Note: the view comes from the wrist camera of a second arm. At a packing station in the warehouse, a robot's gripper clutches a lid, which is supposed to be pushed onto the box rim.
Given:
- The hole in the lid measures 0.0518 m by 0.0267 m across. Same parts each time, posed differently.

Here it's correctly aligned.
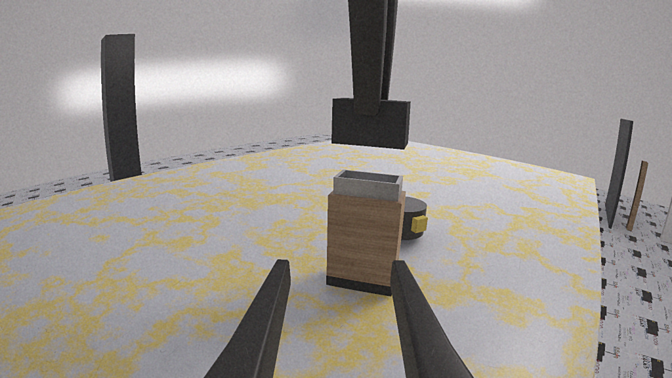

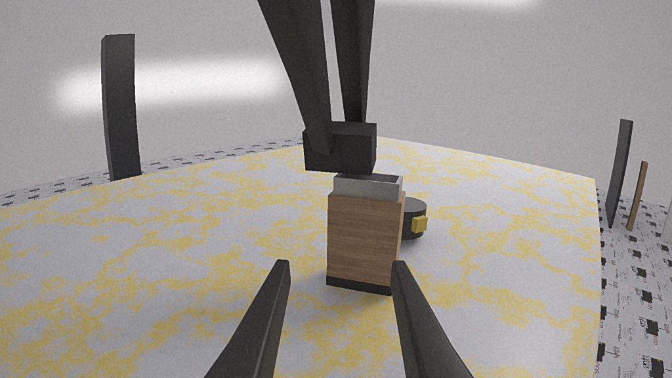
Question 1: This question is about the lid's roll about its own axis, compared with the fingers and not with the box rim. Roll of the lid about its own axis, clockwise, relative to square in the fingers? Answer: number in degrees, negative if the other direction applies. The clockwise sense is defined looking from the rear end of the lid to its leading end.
-23
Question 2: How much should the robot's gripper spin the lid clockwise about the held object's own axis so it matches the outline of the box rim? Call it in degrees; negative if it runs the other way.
4
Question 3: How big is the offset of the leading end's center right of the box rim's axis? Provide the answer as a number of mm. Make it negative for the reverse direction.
-22.9
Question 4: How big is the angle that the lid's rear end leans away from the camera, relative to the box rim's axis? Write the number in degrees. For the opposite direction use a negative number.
-13

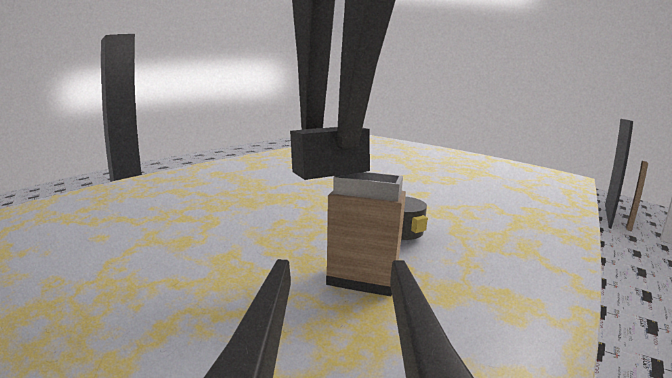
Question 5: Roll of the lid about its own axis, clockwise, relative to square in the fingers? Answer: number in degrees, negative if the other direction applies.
18
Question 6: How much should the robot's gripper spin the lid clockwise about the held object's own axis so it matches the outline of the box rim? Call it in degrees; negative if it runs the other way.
42
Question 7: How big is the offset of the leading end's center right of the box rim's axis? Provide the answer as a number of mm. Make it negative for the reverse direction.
-30.7
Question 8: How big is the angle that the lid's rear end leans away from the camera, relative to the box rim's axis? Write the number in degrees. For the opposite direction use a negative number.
1

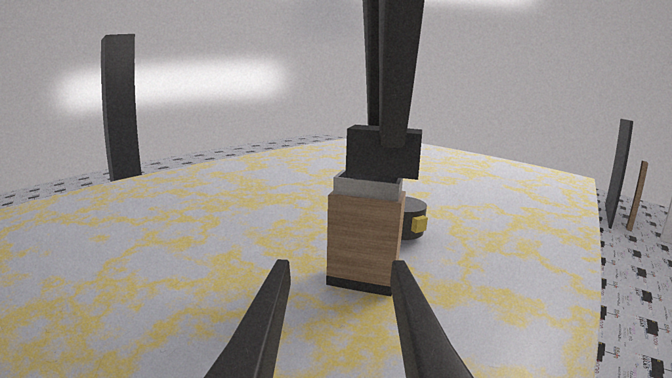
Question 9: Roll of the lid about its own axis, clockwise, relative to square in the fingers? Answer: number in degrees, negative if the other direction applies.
20
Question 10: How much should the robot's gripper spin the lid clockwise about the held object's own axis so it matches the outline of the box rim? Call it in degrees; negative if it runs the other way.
2
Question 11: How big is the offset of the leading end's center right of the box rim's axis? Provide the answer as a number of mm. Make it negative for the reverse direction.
11.1
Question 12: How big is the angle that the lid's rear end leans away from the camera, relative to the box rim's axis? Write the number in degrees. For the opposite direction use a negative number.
0

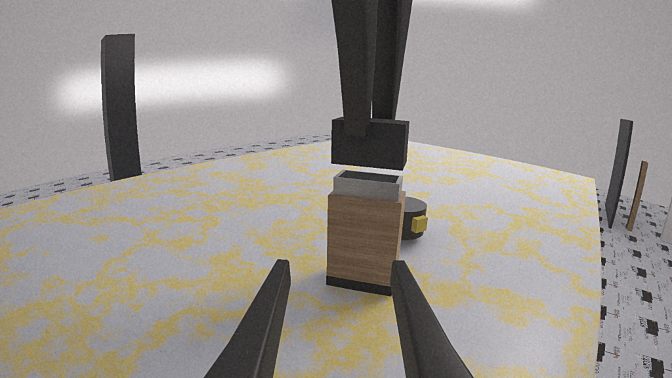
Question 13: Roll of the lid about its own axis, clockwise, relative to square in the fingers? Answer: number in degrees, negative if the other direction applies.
-17
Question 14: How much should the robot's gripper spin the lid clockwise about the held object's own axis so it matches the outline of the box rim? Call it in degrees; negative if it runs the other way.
0
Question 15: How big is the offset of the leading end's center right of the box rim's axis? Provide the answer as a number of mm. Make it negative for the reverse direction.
0.0
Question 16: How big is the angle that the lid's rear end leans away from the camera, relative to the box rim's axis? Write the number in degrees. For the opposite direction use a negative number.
0

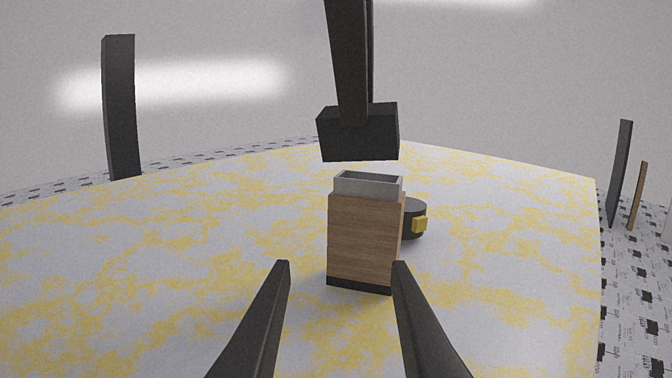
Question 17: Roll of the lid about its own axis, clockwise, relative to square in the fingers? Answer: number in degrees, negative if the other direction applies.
2
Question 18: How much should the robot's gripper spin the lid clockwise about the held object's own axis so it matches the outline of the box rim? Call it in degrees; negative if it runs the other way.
4
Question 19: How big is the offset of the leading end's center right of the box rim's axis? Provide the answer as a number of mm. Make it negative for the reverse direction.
-6.0
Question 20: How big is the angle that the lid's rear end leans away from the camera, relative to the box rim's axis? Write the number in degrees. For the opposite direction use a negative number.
-14

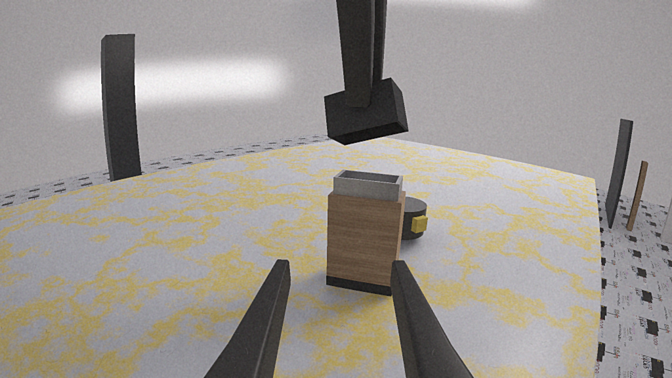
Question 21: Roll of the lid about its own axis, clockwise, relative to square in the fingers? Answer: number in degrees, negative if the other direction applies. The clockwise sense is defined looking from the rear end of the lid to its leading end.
5
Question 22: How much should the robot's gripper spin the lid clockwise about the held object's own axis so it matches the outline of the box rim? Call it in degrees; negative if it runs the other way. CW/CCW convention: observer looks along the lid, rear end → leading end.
-8
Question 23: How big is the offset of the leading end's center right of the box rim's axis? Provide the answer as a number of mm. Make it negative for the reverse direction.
-1.9
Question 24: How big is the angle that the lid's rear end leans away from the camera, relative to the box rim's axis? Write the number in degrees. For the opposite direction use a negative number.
26

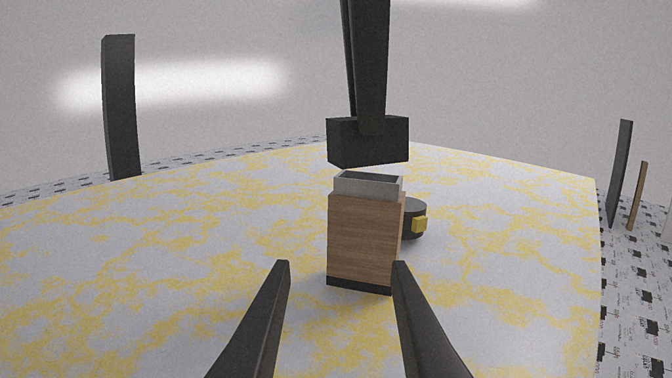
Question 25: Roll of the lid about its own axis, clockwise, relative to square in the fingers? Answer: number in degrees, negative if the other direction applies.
-18
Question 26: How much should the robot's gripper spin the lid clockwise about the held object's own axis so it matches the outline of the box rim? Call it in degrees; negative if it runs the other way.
38
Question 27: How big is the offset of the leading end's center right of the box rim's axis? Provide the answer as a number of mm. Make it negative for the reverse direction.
-1.8
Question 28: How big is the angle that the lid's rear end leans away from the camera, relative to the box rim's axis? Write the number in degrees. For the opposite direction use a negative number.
0
